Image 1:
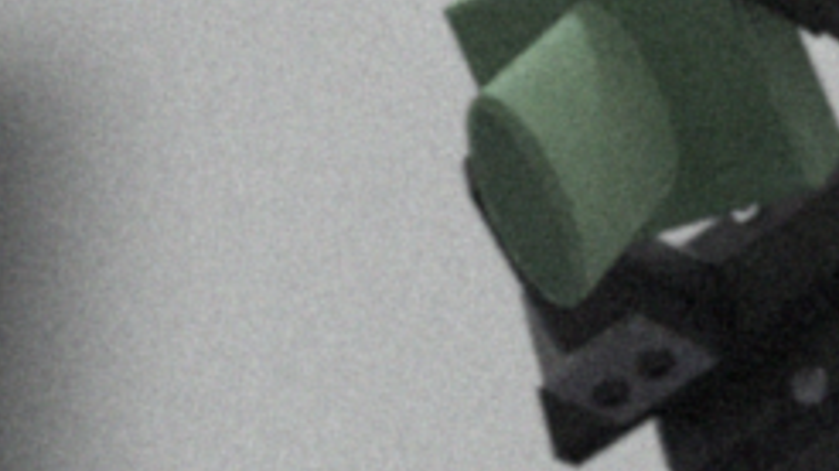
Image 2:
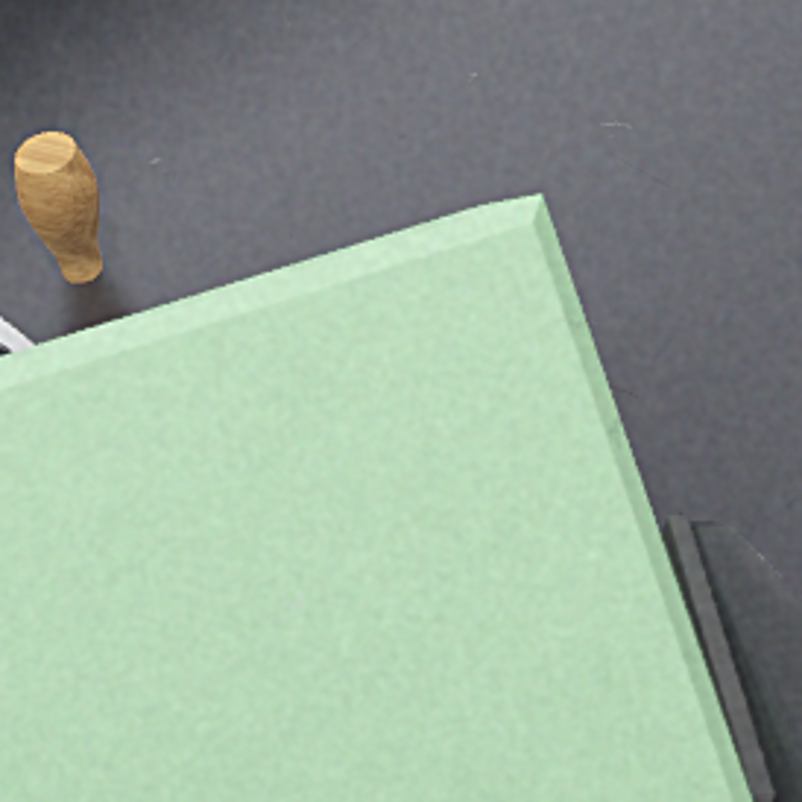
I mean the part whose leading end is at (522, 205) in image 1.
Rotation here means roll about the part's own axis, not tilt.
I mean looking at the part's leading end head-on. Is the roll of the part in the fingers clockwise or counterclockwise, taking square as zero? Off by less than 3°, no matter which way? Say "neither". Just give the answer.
Clockwise
